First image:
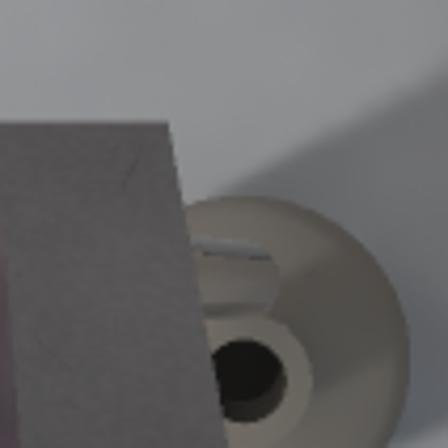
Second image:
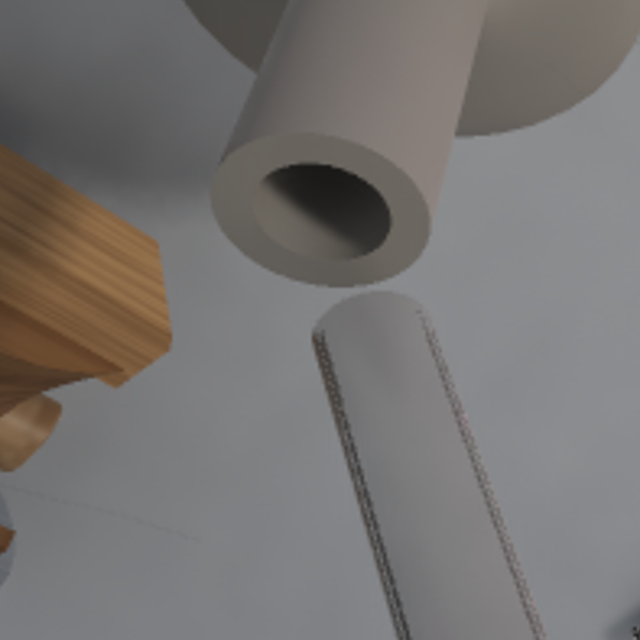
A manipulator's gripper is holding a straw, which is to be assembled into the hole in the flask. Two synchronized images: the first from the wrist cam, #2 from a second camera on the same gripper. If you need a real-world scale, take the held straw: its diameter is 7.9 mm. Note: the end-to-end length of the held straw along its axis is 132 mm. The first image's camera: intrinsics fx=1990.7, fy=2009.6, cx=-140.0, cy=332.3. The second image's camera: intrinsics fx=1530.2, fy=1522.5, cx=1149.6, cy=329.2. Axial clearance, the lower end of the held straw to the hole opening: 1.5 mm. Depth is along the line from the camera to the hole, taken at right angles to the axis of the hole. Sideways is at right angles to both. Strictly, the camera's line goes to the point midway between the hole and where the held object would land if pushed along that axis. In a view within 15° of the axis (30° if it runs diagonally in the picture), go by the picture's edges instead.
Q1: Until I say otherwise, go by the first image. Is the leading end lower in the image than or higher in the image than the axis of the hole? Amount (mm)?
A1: Higher, 10.2 mm
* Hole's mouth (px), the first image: (243, 381)
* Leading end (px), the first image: (242, 280)
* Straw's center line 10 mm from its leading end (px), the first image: (207, 279)
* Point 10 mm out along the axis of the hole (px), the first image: (244, 388)
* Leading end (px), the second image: (373, 334)
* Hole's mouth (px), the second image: (322, 213)
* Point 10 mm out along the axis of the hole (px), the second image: (290, 309)
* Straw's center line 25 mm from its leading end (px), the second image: (453, 579)
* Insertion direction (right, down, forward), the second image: [-0.18, -0.67, 0.72]
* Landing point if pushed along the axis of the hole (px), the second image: (377, 320)
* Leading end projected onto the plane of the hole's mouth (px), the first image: (242, 280)

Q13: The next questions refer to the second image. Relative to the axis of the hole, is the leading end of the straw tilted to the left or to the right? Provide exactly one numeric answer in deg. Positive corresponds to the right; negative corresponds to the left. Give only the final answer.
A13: -18

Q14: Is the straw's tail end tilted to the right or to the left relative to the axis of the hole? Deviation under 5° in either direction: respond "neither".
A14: Right
